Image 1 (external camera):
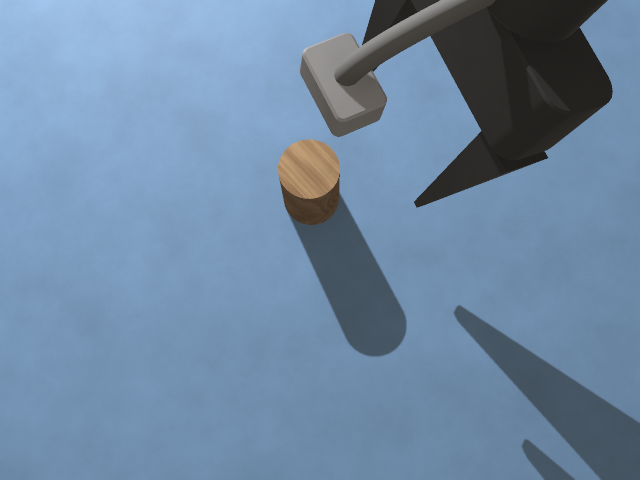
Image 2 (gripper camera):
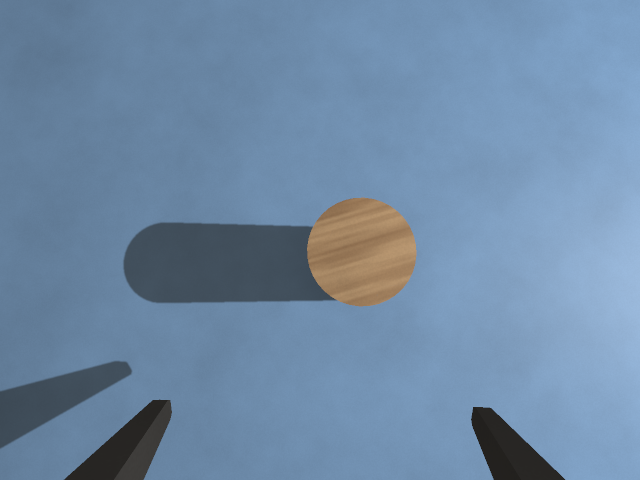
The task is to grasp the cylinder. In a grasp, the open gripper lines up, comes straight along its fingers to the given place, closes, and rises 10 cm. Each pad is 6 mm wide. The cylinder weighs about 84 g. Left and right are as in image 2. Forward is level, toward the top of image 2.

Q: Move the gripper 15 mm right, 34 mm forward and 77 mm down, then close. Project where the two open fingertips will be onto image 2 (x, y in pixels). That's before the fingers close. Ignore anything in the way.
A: (259, 295) and (440, 299)

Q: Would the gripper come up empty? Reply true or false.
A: true

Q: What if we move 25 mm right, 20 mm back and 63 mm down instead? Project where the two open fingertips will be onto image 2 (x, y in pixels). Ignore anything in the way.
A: (272, 409) and (474, 414)

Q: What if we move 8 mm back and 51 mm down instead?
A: (215, 390) and (428, 395)

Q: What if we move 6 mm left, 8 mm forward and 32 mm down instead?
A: (187, 361) and (424, 367)

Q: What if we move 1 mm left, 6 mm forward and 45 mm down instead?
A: (209, 361) and (428, 366)

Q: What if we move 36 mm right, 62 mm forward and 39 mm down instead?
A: (293, 234) and (511, 238)

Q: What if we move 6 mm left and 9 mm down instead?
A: (163, 397) and (442, 404)

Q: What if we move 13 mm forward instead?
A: (173, 364) and (470, 371)
